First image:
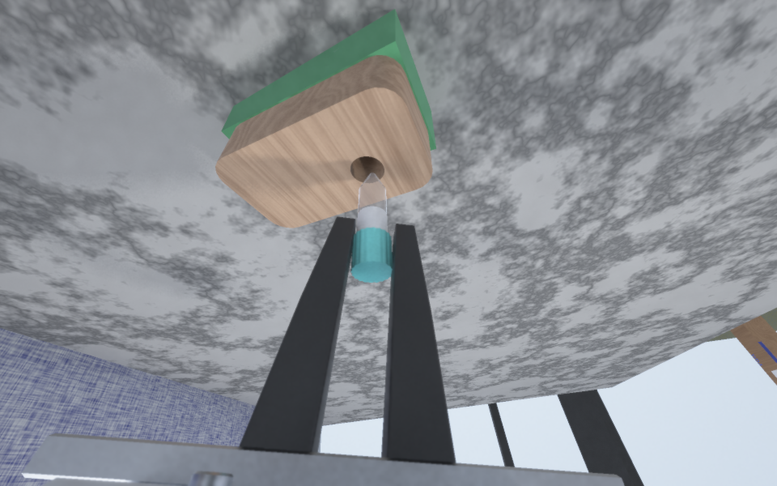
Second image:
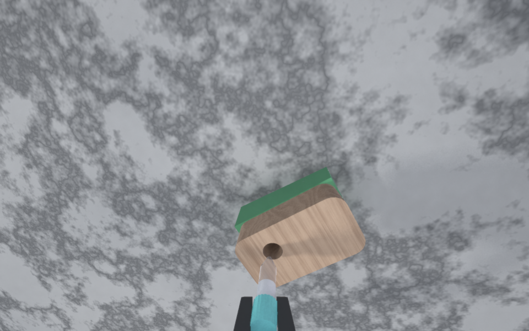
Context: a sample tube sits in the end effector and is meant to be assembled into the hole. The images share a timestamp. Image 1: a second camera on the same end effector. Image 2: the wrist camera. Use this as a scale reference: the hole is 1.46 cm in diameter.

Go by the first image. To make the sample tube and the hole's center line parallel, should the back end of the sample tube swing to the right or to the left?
Left
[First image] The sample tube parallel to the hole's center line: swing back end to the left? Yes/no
Yes
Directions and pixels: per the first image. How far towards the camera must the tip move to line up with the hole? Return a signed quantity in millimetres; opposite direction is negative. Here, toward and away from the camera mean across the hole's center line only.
-1.7
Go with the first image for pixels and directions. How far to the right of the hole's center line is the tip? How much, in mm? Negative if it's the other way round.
2.3
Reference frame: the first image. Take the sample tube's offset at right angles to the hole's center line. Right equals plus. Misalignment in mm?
2.3 mm
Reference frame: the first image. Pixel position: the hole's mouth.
(367, 170)
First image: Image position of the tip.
(372, 175)
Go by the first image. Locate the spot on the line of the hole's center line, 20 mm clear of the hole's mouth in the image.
(364, 204)
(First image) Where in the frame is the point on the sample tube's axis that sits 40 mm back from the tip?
(372, 255)
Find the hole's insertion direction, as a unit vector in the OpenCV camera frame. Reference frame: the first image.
[0.01, -0.81, 0.58]
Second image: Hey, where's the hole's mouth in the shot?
(272, 251)
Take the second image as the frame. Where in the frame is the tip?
(269, 257)
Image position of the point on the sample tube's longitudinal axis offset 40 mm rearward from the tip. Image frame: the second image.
(264, 315)
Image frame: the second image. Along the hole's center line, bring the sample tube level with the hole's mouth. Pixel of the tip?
(269, 253)
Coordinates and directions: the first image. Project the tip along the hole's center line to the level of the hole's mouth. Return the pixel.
(373, 167)
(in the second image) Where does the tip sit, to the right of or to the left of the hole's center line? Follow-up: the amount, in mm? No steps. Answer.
Left, 2.3 mm
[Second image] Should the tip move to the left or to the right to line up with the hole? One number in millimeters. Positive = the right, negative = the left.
2.3
